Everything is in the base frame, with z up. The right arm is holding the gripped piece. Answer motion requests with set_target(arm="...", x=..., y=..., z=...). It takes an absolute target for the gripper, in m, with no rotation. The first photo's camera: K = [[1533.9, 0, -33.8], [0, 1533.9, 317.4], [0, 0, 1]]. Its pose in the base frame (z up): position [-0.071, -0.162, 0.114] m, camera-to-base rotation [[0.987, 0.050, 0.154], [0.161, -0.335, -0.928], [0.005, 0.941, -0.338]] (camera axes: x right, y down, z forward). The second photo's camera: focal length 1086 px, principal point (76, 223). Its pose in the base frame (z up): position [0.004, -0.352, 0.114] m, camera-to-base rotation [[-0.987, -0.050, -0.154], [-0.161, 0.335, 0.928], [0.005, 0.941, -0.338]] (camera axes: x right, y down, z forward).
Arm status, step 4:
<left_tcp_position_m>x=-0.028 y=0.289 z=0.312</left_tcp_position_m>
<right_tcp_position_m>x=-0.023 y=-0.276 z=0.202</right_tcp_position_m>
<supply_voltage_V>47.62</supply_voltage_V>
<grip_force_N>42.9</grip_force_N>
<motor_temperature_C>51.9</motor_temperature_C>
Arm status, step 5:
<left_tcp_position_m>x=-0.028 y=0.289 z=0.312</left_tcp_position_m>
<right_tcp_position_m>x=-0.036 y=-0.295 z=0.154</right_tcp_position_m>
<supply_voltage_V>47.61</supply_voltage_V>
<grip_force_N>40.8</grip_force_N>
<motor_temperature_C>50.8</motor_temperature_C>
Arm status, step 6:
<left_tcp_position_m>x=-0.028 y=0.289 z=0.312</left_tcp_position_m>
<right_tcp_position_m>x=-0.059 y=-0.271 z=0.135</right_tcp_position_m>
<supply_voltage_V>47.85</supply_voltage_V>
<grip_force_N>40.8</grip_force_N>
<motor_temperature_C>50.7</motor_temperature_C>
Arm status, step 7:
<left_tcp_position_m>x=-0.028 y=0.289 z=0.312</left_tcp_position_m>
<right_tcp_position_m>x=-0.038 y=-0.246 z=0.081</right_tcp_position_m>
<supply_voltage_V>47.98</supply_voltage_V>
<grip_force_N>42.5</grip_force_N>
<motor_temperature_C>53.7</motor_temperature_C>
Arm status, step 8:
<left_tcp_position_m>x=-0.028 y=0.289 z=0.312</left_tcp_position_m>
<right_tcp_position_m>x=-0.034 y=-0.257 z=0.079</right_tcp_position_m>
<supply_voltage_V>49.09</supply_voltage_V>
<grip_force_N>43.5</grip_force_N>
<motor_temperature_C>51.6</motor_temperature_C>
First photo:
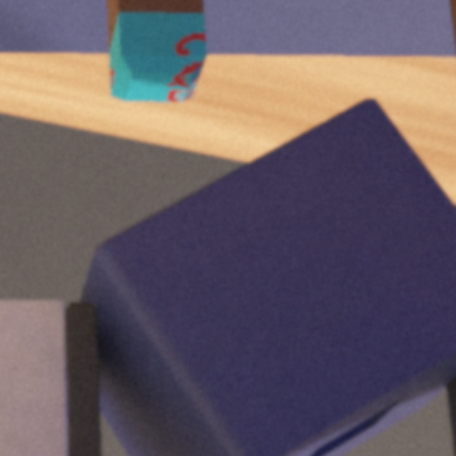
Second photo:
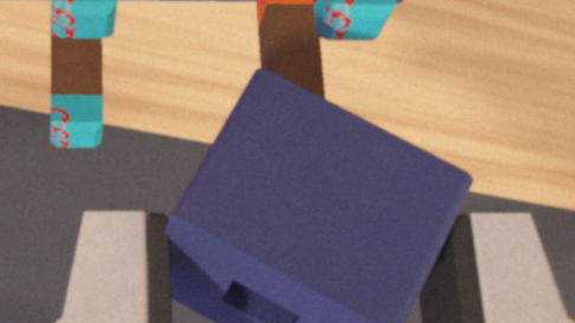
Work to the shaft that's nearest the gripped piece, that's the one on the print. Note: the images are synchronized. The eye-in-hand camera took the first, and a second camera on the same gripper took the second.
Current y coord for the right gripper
-0.257

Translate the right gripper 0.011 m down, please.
set_target(arm="right", x=-0.034, y=-0.257, z=0.068)

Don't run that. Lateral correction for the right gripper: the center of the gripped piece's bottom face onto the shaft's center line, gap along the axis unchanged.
set_target(arm="right", x=-0.036, y=-0.261, z=0.079)
